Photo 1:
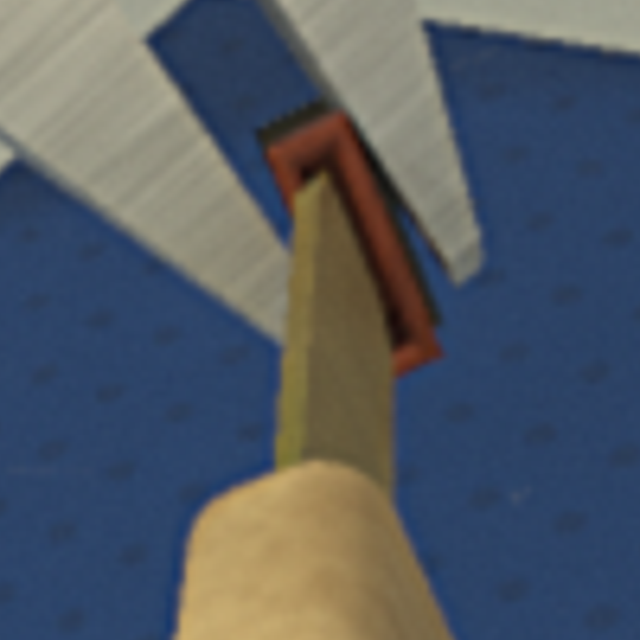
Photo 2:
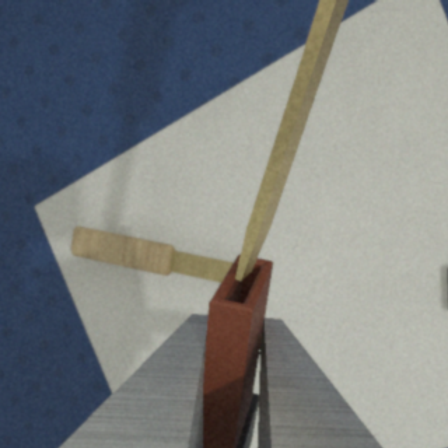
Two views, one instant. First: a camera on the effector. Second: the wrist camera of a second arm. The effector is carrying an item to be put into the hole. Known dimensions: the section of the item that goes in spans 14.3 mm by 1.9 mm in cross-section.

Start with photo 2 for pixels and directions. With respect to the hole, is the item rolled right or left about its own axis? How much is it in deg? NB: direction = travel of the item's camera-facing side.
1 degree left
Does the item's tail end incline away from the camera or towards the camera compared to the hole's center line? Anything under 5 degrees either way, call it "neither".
away
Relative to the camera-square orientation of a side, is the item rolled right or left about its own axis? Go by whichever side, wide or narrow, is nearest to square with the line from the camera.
left
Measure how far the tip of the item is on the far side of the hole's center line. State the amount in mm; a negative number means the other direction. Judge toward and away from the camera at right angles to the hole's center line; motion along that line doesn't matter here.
-1.8
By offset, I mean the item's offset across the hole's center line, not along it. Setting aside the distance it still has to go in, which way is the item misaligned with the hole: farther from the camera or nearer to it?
Nearer
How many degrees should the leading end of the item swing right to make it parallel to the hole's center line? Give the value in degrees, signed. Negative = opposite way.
12
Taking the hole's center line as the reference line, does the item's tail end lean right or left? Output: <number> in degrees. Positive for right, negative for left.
12
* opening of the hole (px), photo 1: [357, 257]
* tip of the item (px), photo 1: [347, 237]
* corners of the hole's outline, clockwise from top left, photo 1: [297, 167], [334, 148], [415, 344], [379, 362]
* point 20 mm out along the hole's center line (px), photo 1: [362, 279]
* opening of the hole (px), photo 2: [244, 278]
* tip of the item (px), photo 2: [243, 274]
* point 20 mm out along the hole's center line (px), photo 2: [259, 156]
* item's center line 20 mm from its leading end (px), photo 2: [285, 151]
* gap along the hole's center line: 1.5 mm
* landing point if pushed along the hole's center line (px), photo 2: [243, 283]
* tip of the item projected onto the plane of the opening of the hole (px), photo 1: [347, 236]
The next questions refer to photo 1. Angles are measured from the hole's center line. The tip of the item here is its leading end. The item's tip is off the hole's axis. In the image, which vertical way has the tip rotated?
Up
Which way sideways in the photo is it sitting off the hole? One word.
left
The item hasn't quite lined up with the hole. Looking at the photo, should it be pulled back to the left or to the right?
It should be pulled back to the right.
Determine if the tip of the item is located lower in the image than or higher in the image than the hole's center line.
higher
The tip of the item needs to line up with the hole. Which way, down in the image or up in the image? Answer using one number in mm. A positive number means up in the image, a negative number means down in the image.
-1.6
